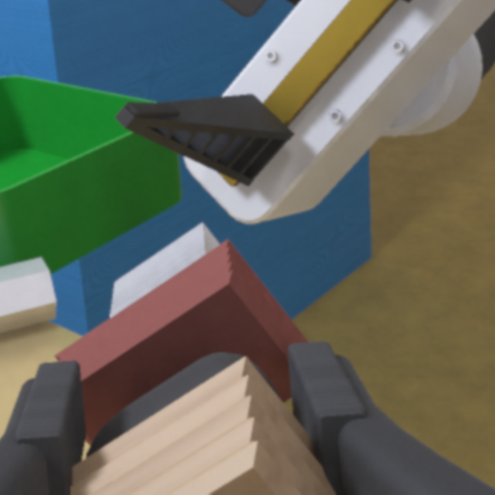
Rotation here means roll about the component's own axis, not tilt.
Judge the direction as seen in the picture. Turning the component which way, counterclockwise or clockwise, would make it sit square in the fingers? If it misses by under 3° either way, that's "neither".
clockwise
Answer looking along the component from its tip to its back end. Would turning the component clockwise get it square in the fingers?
no
